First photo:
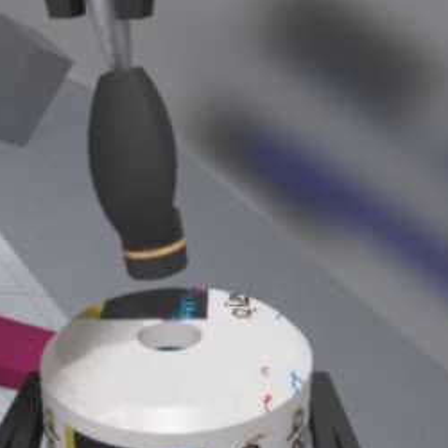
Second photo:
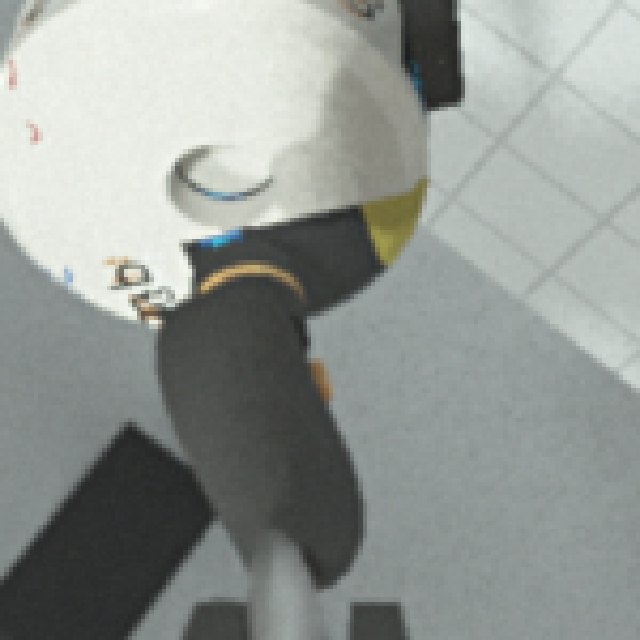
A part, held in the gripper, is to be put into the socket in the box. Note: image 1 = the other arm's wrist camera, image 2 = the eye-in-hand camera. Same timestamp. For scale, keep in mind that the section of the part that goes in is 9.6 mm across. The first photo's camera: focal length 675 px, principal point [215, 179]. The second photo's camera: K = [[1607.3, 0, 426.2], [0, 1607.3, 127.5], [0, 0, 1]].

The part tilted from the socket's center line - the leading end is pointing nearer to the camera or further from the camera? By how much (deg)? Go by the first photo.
nearer, 3°
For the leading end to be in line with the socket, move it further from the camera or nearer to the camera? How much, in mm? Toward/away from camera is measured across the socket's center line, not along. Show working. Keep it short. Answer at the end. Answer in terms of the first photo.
The first photo: leading end at [158, 268], socket at [169, 334]
The second photo: leading end at [244, 280], socket at [221, 190]
Let g be the gap along the axis, d the offset away from the first photo's camera, and s the offset to the right in the first photo
s ≈ -1.6 mm
In the first photo it looks 10.0 mm out along the axis: 0.88 g + 0.47 d = 10.0
In the second photo it looks 3.2 mm across the axis (right is positive): 0.51 d - 0.86 s = 3.2
Solving: g = 9.5 mm, d = 3.6 mm
=> nearer, 3.6 mm
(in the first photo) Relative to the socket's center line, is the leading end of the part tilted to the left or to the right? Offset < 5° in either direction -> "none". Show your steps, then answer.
Leading end at [158, 268]
30 mm back along its center line: [122, 76]
If it were straight, that would be at [154, 75]
The difference has a component of 32.4 px to the left
At about 6.94 px/mm, that's 32.4 / 6.94 = 4.7 mm
Its rear end leans asin(4.7 / 30) = 9° that way, so its leading end points to the right
=> right
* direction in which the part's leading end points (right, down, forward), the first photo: [0.16, 0.96, 0.22]
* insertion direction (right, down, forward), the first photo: [0.00, 0.97, 0.26]
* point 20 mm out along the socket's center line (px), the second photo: [198, 341]
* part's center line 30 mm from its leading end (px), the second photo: [278, 546]
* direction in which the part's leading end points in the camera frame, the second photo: [-0.17, -0.57, 0.81]
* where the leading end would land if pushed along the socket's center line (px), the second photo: [252, 213]
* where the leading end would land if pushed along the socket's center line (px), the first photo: [159, 323]
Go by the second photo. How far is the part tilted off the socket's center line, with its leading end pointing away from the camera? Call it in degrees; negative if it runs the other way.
2
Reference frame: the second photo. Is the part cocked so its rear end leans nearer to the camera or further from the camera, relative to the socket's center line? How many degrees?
nearer, 2°
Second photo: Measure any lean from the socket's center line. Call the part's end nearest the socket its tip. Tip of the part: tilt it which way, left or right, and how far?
9° to the right
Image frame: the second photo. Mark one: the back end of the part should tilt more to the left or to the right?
left
